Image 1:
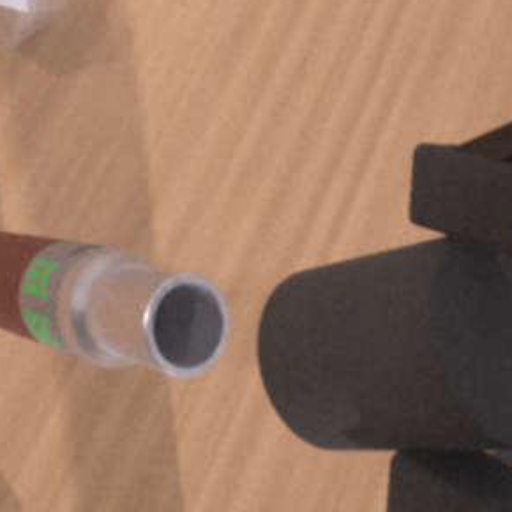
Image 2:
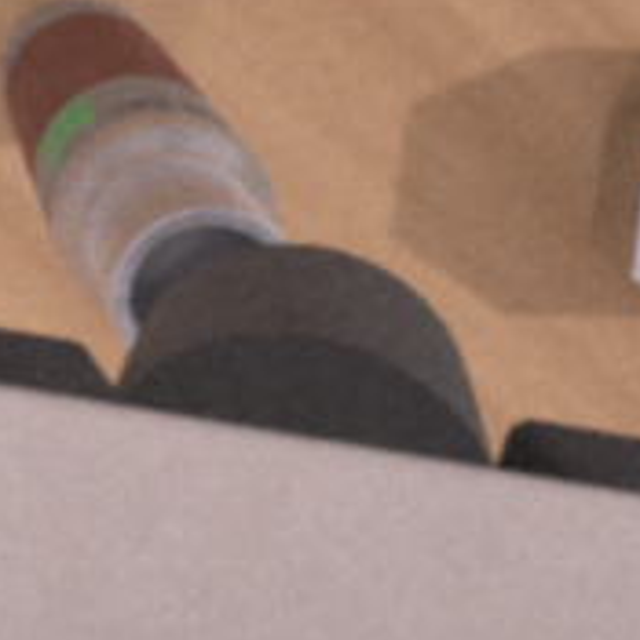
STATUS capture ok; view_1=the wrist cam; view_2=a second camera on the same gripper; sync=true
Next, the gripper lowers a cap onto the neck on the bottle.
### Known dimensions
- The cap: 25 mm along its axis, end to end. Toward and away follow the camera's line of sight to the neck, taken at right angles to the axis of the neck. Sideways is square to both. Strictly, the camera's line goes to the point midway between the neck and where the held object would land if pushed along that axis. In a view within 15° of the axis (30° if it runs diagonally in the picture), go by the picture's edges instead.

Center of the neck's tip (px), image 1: [188, 325]
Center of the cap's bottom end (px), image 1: [325, 357]
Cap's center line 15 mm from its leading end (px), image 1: [424, 344]
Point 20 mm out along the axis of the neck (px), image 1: [278, 348]
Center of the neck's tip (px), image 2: [209, 299]
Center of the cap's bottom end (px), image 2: [293, 403]
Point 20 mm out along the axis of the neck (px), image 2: [263, 394]
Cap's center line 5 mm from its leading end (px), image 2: [292, 424]
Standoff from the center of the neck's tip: 26.2 mm
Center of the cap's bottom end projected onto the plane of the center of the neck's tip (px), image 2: [216, 277]
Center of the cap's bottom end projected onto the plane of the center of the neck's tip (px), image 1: [199, 325]
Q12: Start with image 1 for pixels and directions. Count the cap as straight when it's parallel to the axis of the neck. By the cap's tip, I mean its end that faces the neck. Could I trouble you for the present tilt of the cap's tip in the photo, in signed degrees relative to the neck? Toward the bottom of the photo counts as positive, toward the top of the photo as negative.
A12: +13°
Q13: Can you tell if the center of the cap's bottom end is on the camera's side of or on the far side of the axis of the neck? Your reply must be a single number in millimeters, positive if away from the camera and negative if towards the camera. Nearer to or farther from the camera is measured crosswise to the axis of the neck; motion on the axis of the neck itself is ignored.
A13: 1.7
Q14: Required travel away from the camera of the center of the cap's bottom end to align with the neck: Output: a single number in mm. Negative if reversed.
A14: -1.7
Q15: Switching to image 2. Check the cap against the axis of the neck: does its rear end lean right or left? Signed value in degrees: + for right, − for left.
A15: -8
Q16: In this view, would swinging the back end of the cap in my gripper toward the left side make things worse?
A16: Yes
